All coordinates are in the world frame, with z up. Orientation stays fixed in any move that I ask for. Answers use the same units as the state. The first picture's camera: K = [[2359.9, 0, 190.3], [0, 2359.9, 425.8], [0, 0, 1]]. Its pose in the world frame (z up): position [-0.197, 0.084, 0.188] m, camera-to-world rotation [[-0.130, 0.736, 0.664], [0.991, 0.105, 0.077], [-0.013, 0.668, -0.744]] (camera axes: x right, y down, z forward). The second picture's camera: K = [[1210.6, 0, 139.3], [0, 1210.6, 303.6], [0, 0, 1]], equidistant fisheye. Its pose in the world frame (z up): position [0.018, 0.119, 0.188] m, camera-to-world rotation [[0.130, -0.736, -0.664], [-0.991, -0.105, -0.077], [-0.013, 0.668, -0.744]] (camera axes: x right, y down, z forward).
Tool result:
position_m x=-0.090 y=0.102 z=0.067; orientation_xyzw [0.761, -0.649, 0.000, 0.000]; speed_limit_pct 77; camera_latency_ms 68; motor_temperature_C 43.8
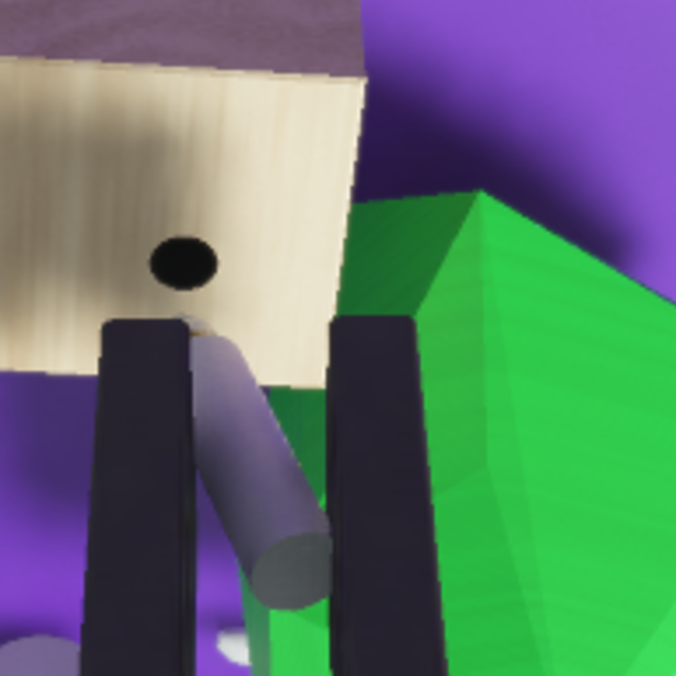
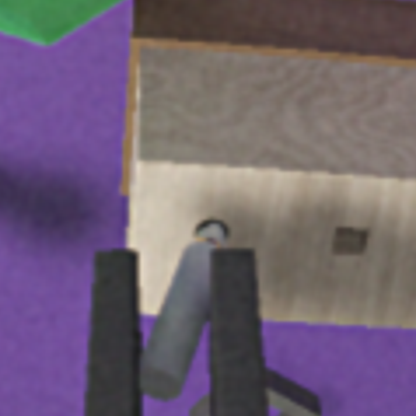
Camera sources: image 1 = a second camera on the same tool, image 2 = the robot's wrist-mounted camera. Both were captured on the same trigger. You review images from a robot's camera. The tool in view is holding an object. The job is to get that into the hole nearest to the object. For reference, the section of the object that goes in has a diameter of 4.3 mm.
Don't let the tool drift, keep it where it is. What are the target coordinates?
x=-0.090 y=0.102 z=0.067
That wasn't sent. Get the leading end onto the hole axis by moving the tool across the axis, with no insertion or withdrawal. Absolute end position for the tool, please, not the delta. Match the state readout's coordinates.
x=-0.093 y=0.102 z=0.067
